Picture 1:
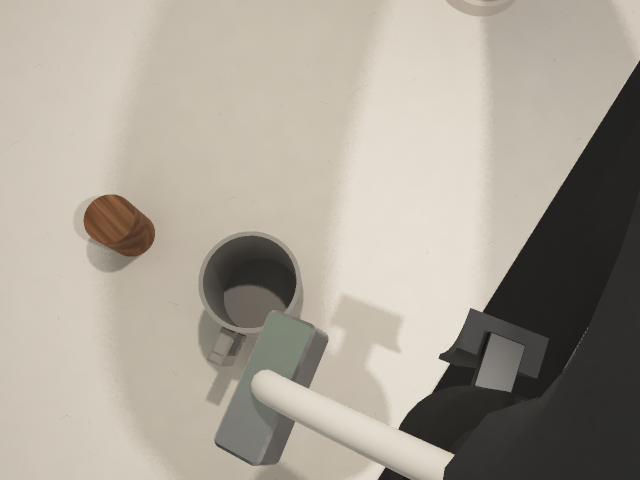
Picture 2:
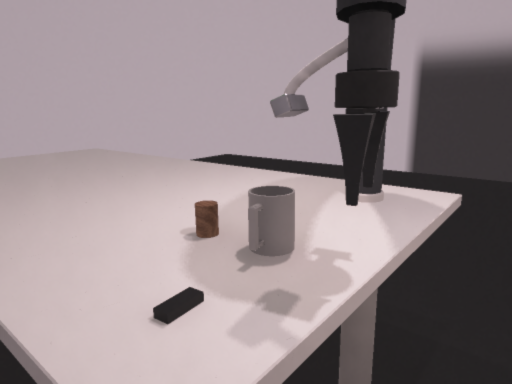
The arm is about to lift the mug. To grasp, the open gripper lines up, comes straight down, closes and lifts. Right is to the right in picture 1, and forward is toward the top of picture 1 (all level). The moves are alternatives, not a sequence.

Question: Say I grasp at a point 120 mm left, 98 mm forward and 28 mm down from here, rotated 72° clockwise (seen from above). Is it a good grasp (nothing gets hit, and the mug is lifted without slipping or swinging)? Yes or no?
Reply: Yes

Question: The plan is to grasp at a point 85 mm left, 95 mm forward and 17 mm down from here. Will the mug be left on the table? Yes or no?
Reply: Yes

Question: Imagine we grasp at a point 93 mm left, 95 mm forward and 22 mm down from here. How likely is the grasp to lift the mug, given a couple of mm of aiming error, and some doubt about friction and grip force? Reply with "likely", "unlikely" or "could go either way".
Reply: could go either way

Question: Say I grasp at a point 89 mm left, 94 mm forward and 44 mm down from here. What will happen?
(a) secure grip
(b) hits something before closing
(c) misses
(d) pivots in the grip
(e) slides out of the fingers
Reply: e

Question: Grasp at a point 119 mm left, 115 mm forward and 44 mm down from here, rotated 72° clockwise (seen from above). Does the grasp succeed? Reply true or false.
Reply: true

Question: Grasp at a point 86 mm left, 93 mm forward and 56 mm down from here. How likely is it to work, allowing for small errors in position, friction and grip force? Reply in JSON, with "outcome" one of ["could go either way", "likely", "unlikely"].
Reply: {"outcome": "unlikely"}
